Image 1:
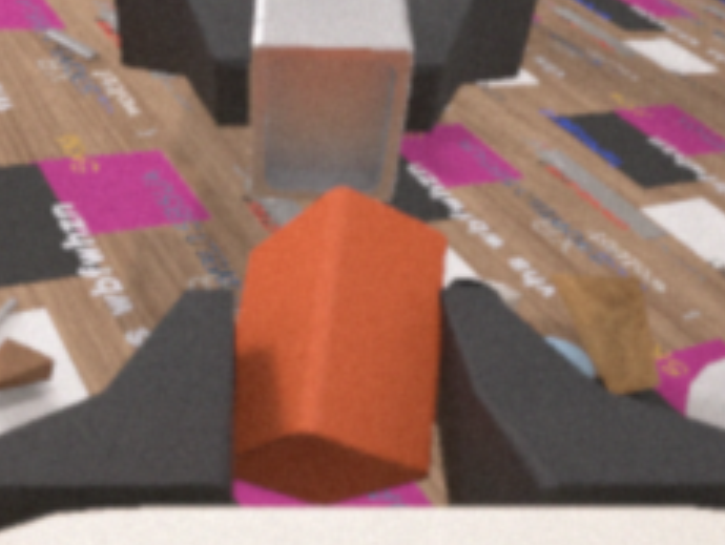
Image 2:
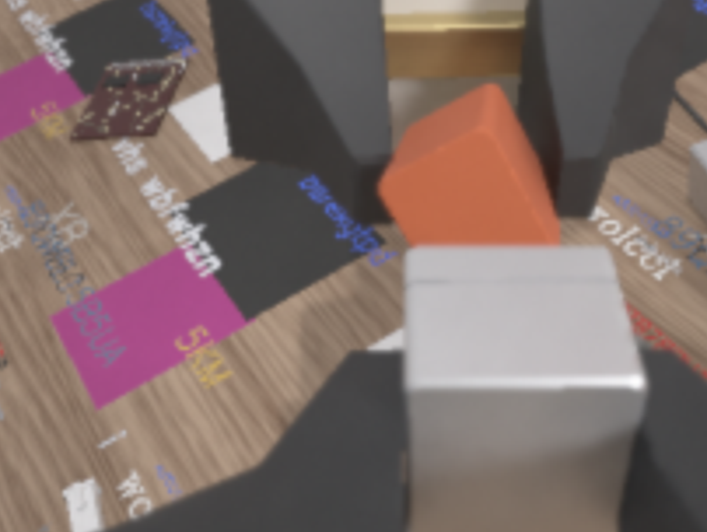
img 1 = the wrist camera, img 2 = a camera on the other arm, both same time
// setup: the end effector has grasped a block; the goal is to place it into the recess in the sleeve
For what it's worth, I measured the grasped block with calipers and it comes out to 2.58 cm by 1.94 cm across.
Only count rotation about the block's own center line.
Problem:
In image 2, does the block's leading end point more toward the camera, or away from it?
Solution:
toward
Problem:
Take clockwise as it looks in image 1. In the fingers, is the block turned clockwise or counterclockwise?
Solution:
clockwise
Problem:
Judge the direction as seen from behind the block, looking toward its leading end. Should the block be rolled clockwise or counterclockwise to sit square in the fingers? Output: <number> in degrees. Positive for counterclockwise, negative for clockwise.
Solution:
29
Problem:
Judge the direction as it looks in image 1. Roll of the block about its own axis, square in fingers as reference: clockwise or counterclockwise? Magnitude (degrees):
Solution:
29 deg clockwise
